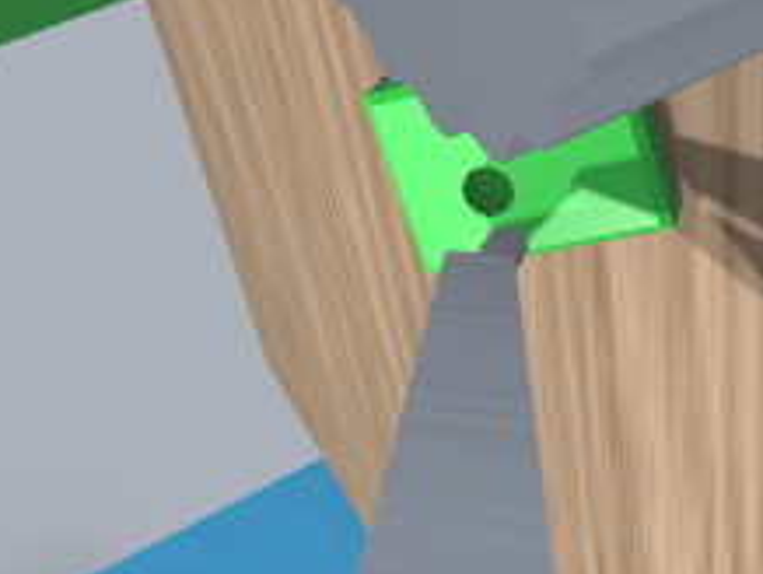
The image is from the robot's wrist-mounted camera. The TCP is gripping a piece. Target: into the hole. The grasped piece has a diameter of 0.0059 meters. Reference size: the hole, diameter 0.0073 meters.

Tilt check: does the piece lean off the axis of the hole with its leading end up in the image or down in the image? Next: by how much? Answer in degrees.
Unclear from this view: somewhere between 7 degrees up and 27 degrees down. A closer look or another angle would help.
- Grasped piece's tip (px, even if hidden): [507, 243]
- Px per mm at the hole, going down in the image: 6.8
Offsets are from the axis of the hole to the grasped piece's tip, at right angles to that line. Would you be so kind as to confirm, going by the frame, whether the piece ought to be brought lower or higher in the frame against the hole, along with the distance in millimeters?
Higher, 7.4 mm
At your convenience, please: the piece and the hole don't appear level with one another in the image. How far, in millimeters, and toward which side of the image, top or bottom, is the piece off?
Toward the bottom, 7.4 mm
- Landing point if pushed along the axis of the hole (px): [508, 243]
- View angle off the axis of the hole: 28 degrees
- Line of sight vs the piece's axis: 29 degrees
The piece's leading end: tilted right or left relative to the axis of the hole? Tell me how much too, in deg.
Can't tell exactly from this view: somewhere between 23 degrees left and 9 degrees right. I'd look again from closer, or from another side.
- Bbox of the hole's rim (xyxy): [462, 166, 513, 216]
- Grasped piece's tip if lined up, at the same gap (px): [487, 192]
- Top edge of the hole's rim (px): [487, 166]
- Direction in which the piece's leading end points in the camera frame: [0.26, -0.38, 0.89]
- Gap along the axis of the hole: 0.2 mm
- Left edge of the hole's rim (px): [462, 188]
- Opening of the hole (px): [487, 191]
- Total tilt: 0 degrees
